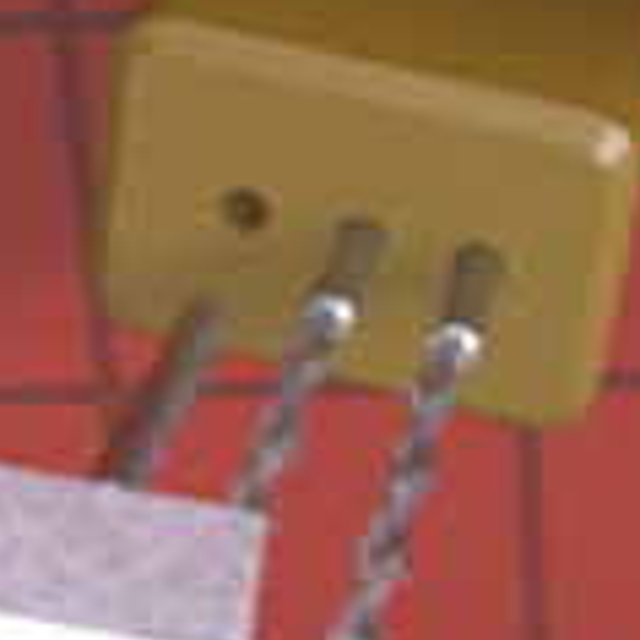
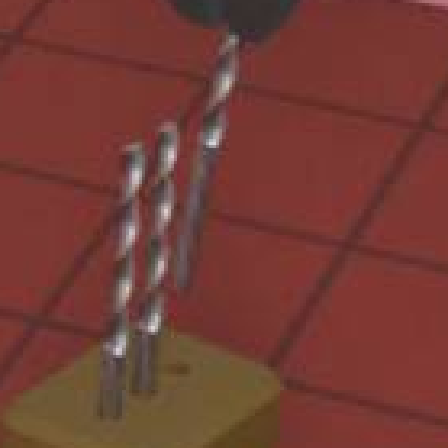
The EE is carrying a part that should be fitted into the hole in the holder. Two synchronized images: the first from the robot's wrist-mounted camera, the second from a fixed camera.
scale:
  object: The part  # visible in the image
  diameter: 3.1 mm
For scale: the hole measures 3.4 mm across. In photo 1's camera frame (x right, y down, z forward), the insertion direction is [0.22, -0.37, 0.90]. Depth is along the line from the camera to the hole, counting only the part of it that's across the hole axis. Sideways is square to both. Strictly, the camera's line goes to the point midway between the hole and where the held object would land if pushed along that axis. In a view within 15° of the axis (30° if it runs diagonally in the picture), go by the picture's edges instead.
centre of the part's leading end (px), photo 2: [180, 287]
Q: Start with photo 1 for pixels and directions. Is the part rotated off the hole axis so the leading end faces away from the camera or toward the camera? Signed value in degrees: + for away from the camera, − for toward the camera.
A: +6
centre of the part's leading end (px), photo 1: [207, 317]
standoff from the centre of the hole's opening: 12.2 mm
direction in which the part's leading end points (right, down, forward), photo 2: [-0.12, 0.90, 0.41]
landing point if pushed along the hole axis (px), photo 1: [257, 213]
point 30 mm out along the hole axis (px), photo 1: [106, 491]
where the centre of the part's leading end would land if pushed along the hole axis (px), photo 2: [172, 371]
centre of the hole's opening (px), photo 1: [243, 210]
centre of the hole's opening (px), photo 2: [176, 369]
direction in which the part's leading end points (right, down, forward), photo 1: [0.20, -0.28, 0.94]
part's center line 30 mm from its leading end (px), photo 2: [221, 83]
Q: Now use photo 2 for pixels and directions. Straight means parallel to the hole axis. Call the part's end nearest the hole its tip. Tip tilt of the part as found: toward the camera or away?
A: As found, the tip is tilted 3° away from the camera.
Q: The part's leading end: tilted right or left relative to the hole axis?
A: left
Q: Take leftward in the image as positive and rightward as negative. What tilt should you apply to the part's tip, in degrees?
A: -5°
